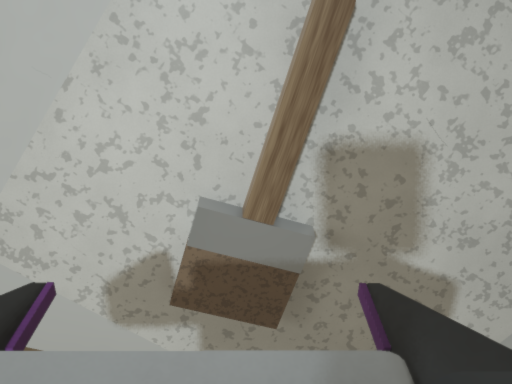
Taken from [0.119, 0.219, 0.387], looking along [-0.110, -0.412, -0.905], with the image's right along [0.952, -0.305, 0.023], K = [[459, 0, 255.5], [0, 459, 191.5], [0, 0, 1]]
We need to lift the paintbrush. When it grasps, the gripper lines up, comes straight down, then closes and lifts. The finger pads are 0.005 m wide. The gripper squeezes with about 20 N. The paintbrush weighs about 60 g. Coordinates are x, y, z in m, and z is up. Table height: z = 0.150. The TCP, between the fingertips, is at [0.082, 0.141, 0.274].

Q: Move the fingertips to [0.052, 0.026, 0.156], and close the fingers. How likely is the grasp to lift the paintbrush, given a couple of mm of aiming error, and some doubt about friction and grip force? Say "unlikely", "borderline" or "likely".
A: unlikely
